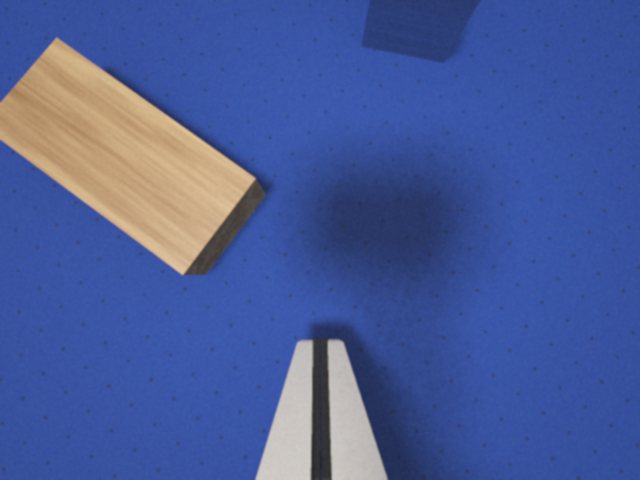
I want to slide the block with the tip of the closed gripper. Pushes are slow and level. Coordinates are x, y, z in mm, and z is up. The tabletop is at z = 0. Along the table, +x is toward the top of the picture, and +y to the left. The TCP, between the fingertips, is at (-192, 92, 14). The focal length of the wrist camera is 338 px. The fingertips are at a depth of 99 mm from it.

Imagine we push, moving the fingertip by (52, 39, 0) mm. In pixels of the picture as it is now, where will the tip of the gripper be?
(193, 177)

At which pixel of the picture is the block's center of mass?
(135, 162)

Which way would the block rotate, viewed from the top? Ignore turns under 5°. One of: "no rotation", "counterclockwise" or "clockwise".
counterclockwise
